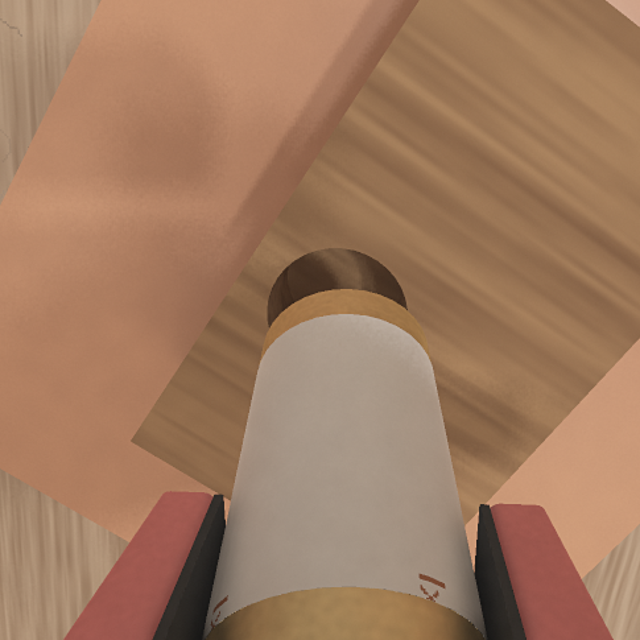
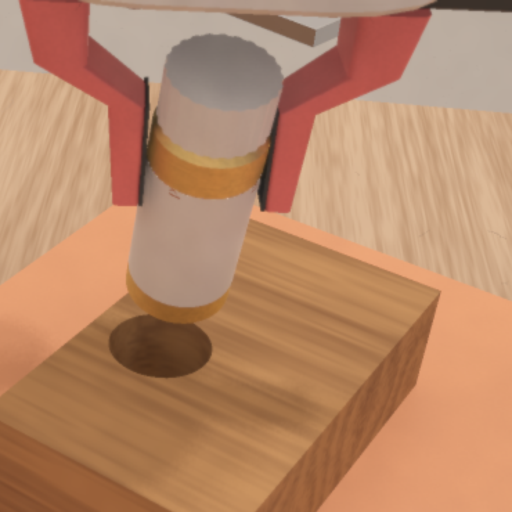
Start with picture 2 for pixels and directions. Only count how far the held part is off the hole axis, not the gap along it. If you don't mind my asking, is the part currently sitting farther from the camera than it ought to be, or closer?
farther
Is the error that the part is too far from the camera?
Yes
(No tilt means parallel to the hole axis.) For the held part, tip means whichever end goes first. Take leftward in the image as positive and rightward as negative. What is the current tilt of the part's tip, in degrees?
4°
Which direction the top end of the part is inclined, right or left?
It is inclined to the right.
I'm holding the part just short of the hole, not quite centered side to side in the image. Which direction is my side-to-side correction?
Leftward.
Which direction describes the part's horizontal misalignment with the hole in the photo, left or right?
Right
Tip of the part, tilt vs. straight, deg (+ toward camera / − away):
-14°
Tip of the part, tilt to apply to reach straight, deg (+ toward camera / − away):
14°
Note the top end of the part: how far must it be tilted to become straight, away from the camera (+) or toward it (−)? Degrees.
14°
